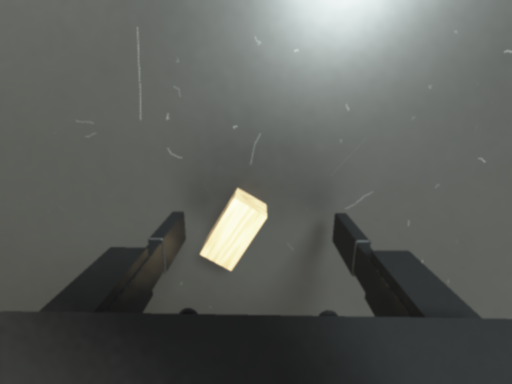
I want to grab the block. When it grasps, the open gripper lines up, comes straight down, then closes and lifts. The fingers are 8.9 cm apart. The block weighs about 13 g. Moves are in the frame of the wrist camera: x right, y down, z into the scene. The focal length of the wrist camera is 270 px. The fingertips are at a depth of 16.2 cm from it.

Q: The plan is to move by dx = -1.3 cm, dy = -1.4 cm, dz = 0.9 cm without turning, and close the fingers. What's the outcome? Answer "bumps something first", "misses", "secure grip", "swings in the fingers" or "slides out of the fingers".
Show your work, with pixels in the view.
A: Open fingertips: (169, 201) and (309, 202)
Their height above the table: 0.9 cm
Way in: clear.
The fingers overlap it by 1.4 cm from their tips.
Width at the pads: 2.7 cm
Once gripped, the pads press on it about 15° from head-on.
Weight: about 13 g
Center of mass: (234, 228), 1.7 cm horizontally from the middle of where it's gripped
The pads can hold that.
Answer: secure grip

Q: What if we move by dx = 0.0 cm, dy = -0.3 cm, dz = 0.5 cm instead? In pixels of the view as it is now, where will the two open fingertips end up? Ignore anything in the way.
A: (187, 219) and (331, 220)

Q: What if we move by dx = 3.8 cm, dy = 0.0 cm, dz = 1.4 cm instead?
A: (248, 223) and (385, 224)

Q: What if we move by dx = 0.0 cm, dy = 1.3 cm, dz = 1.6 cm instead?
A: (191, 242) and (326, 243)

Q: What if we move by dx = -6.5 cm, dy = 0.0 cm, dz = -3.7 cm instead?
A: (25, 235) and (215, 237)
